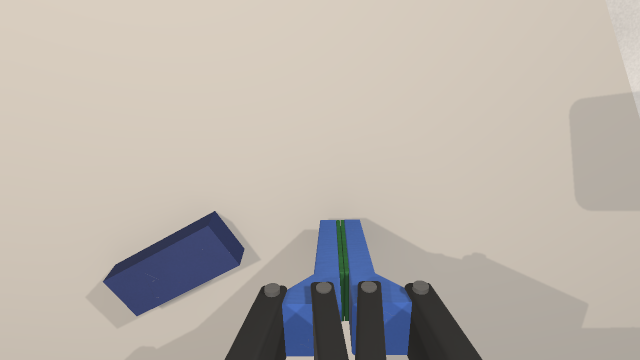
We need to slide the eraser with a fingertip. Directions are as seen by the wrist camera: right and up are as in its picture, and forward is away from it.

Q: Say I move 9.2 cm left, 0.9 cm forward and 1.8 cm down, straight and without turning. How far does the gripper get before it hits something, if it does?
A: About 3.3 cm

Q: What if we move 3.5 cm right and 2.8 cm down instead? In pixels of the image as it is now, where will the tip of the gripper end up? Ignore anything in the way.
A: [427, 310]
